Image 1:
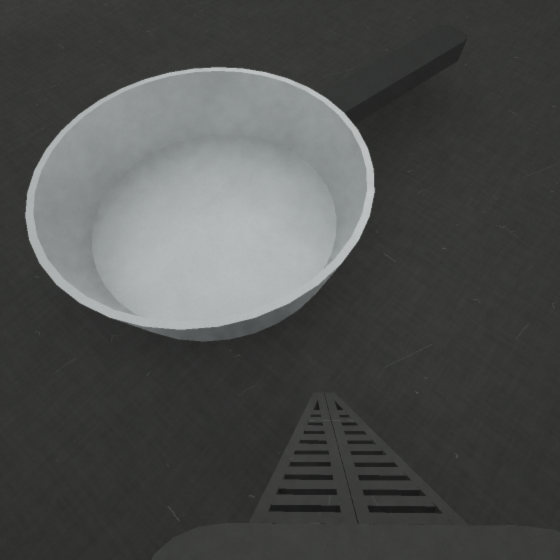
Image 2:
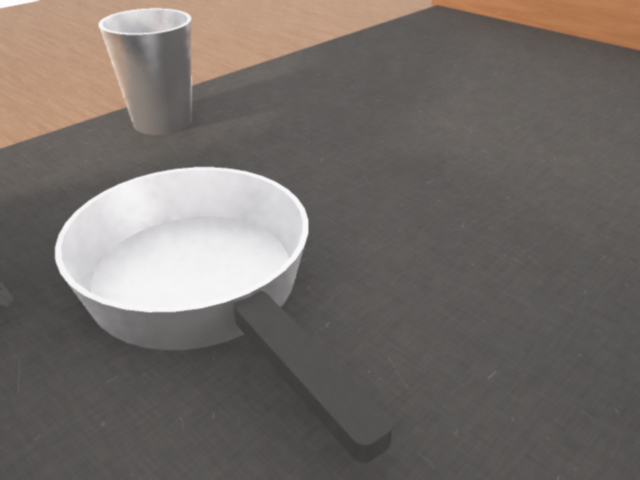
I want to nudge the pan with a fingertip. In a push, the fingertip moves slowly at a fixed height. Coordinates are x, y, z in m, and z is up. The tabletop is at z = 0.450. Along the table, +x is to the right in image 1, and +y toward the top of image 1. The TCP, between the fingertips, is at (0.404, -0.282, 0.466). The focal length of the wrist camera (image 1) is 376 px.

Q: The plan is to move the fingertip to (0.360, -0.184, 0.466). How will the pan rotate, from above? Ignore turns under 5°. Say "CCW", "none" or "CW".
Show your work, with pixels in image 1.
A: The push goes from (323, 400) to (231, 216).
In image 1, it goes mostly up.
The center of mass is at (224, 200).
The push's line passes through the center of mass.
Pushing up, through the center of mass, slides it with almost no turn.
Answer: none
